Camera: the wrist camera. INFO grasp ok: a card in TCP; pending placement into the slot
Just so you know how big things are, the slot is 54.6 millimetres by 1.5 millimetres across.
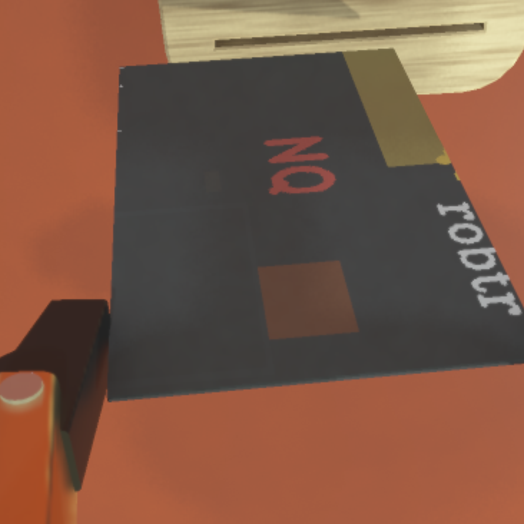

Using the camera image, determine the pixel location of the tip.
(257, 58)
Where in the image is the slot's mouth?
(348, 35)
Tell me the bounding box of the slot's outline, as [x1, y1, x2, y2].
[218, 23, 480, 47]
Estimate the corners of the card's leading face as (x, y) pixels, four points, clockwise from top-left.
(126, 65), (386, 47), (386, 52), (127, 70)
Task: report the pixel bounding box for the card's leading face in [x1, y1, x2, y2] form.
[126, 47, 386, 70]
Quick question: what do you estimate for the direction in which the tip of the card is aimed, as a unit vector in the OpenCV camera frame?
[-0.10, -0.71, 0.70]
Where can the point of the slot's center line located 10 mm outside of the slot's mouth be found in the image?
(351, 53)
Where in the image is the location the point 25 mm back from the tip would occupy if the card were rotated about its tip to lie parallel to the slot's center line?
(255, 111)
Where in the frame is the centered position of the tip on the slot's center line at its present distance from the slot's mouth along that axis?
(351, 50)
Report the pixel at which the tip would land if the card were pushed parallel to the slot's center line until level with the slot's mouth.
(258, 43)
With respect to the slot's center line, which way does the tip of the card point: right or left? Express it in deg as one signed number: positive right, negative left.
-6
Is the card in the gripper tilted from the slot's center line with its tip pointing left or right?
left
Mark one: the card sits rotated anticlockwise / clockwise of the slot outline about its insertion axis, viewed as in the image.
clockwise
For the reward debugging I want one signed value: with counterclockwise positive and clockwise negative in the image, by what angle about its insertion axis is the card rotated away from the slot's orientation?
-2°
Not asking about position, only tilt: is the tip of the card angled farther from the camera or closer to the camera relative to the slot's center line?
closer
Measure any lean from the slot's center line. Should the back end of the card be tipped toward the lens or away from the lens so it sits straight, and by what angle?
Toward the lens, 6°
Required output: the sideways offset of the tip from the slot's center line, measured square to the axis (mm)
18.3
